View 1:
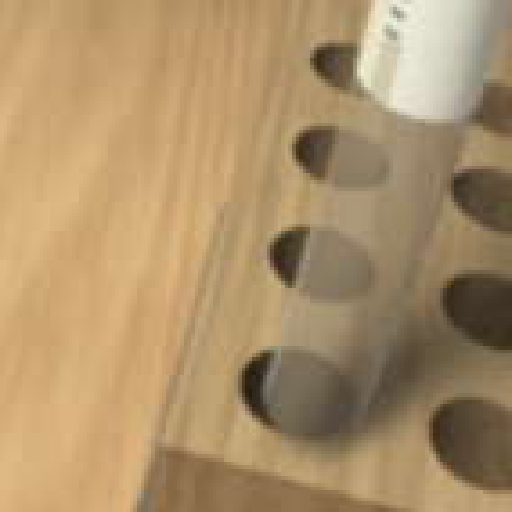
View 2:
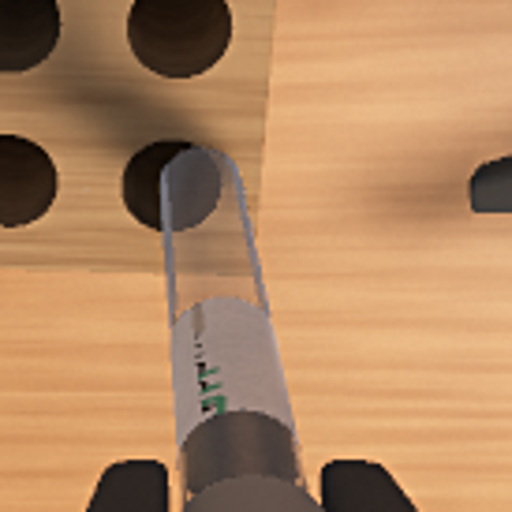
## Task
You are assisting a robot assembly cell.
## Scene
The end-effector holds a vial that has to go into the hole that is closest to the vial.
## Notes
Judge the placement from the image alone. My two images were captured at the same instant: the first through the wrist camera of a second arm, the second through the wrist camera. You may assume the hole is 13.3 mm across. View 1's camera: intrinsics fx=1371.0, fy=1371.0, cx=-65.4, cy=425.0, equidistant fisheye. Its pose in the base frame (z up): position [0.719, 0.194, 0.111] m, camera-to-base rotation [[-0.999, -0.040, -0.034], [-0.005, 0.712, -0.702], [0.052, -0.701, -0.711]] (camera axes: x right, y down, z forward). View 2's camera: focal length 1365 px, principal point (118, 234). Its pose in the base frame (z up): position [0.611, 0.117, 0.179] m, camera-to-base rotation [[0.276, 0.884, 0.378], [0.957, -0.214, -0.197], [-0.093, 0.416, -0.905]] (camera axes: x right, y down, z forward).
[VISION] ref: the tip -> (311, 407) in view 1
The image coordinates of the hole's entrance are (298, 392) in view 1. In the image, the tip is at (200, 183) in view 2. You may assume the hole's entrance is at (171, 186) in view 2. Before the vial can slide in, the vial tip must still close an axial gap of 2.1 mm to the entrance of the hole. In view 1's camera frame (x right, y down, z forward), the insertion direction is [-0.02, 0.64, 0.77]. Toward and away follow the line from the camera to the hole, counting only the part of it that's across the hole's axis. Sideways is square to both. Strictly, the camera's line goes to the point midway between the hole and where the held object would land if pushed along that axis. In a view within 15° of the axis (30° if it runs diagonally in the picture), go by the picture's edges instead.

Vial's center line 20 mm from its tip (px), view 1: (358, 270)
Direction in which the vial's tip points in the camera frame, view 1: [-0.02, 0.64, 0.77]
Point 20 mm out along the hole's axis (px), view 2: (177, 252)
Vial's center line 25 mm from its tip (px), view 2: (212, 268)
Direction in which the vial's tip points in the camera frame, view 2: [0.00, -0.42, 0.91]
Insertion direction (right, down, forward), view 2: [0.00, -0.42, 0.91]
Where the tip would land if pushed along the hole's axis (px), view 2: (199, 177)
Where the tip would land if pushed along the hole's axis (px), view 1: (306, 420)

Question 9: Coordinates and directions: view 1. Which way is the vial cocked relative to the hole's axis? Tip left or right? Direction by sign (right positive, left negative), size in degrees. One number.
0

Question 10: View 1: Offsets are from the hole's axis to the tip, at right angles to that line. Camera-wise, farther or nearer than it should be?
Nearer

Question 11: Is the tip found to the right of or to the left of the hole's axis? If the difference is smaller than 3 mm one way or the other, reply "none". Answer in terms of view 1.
none

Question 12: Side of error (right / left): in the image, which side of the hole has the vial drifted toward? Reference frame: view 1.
Right

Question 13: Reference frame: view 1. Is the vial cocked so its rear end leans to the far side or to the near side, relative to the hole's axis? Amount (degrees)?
0 degrees

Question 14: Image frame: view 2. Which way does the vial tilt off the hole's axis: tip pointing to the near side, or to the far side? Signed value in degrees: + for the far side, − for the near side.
0
